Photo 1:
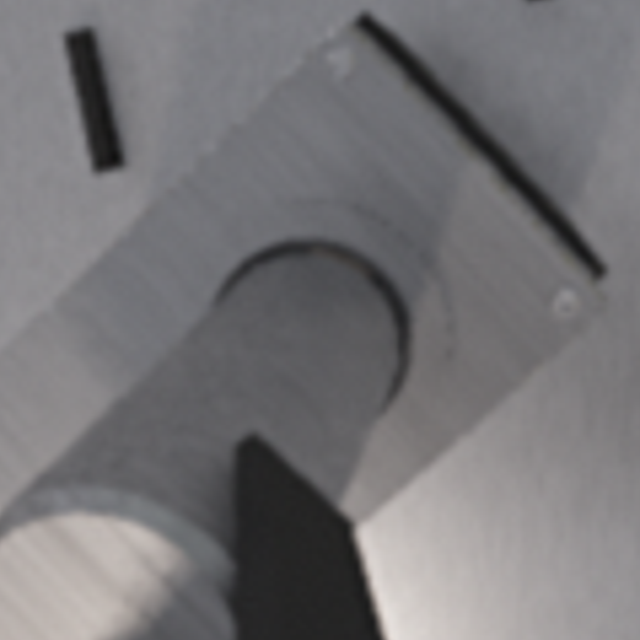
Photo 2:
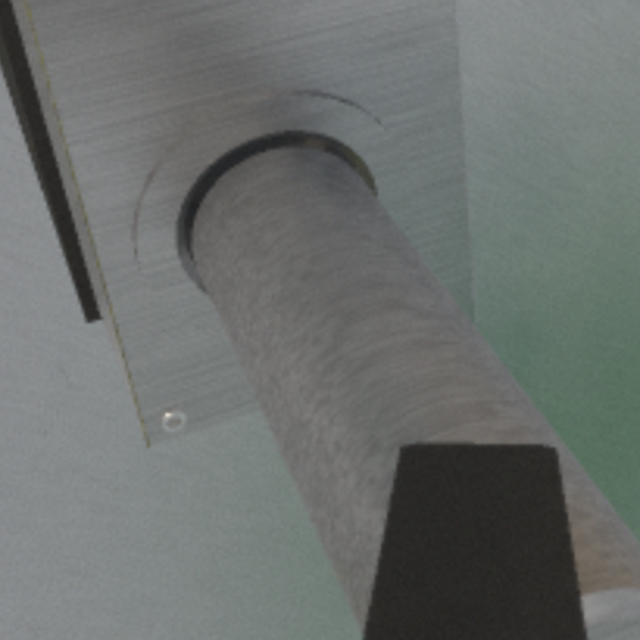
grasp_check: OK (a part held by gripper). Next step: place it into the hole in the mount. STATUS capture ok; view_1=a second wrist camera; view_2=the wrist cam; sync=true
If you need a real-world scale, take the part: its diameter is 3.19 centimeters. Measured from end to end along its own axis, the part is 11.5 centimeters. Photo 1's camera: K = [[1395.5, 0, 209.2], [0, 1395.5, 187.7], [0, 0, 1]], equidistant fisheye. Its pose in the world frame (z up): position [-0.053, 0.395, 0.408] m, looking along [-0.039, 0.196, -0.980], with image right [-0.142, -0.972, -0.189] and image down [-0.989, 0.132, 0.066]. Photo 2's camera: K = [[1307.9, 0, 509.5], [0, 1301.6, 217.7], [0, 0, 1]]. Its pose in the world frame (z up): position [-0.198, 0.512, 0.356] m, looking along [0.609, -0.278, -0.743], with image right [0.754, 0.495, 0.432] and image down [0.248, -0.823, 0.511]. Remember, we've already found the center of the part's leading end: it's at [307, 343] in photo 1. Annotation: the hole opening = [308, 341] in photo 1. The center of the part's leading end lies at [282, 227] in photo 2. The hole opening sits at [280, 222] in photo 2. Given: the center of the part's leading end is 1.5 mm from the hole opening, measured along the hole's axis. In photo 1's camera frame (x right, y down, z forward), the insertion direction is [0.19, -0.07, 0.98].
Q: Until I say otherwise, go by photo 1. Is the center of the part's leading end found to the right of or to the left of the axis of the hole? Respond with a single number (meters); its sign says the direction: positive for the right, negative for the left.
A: 0.0000
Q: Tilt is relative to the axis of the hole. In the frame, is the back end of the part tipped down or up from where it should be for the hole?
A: down
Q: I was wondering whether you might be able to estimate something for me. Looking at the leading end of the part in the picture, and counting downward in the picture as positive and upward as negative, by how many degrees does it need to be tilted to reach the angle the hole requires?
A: +5°
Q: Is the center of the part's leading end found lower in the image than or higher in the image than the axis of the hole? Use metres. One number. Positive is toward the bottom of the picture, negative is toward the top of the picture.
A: 0.0000
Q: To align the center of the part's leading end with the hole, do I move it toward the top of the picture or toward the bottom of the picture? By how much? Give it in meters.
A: 0.0000 m
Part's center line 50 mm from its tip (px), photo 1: [245, 436]
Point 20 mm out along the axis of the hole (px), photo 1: [293, 363]
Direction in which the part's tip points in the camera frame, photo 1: [0.24, -0.15, 0.96]
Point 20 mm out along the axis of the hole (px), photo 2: [317, 286]
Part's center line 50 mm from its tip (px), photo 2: [376, 383]
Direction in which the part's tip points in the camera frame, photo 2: [-0.40, -0.44, 0.80]
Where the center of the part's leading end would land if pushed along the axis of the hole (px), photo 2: [280, 222]
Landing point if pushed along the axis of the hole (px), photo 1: [308, 341]
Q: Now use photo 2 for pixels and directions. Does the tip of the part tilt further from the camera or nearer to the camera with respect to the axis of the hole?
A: Further
